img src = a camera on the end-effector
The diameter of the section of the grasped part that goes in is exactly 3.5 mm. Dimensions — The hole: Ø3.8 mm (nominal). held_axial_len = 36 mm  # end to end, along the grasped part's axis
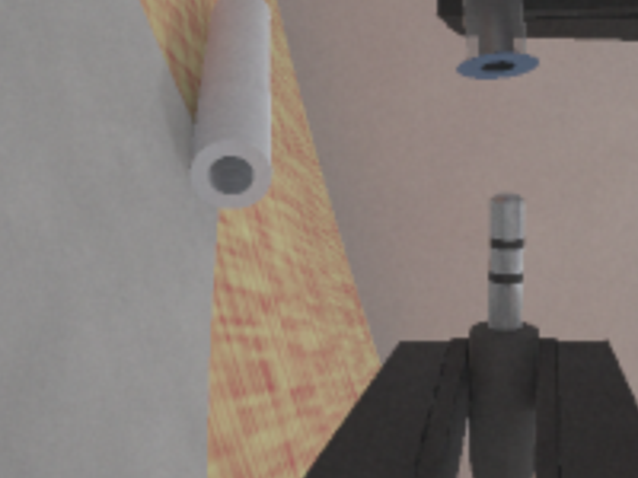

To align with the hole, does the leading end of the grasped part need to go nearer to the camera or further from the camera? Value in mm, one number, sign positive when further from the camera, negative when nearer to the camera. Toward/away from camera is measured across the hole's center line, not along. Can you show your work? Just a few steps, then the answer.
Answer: Leading end at [507, 194], hole at [498, 66]
Gap along the axis ≈ 14.3 mm
Pushed straight in, it lands at [495, 57]
Its miss has a component of 8.8 px nearer to the camera
Scale that way ≈ 2.94 px/mm
Offset = 8.8 / 2.94 = 3.0 mm
Answer: 3.0
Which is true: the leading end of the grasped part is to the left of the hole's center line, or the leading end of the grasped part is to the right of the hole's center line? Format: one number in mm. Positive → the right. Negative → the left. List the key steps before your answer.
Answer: Leading end at [507, 194], hole at [498, 66]
Gap along the axis ≈ 14.3 mm
Pushed straight in, it lands at [495, 57]
Its miss has a component of 1.8 px to the left
Scale that way ≈ 9.59 px/mm
Offset = 1.8 / 9.59 = 0.2 mm
Answer: -0.2
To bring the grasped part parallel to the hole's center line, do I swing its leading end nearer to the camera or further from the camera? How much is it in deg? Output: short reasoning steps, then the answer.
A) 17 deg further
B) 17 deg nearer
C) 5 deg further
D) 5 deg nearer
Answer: If it were straight, the grasped part would be seen about 81° from end-on
It's seen about 98° from end-on
Its back end leans 98 - 81 = 17° further from the camera, so its leading end points nearer to the camera
Answer: A
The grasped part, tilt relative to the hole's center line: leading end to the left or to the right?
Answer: Right
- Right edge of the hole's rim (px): [515, 64]
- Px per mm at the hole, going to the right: 9.4
